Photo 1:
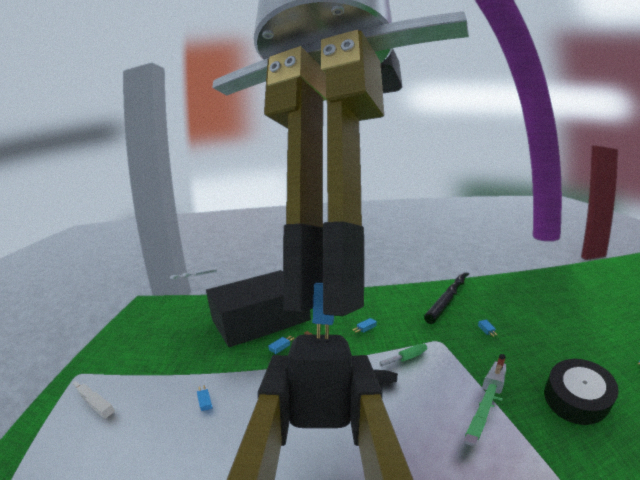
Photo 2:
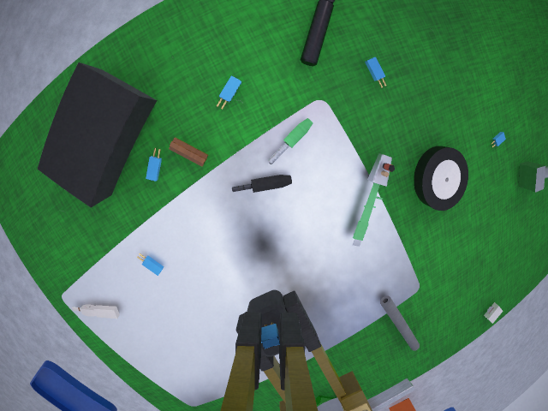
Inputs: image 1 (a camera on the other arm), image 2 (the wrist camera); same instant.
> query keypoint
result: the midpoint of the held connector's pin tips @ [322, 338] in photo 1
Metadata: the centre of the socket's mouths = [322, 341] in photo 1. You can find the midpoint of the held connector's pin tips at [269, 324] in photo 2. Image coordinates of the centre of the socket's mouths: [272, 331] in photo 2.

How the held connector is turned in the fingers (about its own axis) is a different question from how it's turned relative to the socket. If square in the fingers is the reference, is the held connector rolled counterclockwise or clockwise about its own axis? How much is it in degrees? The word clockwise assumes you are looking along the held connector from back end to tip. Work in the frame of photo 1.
Hard to tell from this view: somewhere between 0° and 29° counterclockwise. A closer look or another angle would help.
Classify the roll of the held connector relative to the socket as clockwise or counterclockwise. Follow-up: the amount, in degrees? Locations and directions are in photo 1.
Hard to tell from this view: probably between 20° clockwise and 9° counterclockwise. I'd look again from closer, or from another side.
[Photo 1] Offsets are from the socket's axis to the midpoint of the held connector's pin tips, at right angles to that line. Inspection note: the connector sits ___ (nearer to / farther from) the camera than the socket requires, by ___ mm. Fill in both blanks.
Farther from, 4.8 mm
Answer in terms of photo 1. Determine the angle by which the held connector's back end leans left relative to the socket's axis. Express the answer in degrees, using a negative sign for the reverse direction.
-2
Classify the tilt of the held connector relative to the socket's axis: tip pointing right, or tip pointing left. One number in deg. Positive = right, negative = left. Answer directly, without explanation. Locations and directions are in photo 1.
-2
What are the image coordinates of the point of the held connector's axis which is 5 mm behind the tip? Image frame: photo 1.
[323, 326]
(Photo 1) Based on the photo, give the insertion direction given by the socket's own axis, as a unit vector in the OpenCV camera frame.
[0.00, 1.00, -0.05]
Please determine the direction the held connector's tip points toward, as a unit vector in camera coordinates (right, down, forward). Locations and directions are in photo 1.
[-0.04, 1.00, -0.02]
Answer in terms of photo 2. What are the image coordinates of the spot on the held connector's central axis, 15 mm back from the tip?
[270, 336]
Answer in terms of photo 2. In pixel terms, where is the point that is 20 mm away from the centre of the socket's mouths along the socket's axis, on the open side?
[272, 348]
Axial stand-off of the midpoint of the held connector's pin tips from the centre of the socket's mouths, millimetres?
0.3 mm
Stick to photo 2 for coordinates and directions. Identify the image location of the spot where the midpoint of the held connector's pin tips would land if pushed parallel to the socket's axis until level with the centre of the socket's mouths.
[269, 324]
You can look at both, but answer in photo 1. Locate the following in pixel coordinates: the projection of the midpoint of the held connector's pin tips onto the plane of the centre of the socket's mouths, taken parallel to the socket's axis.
[322, 338]
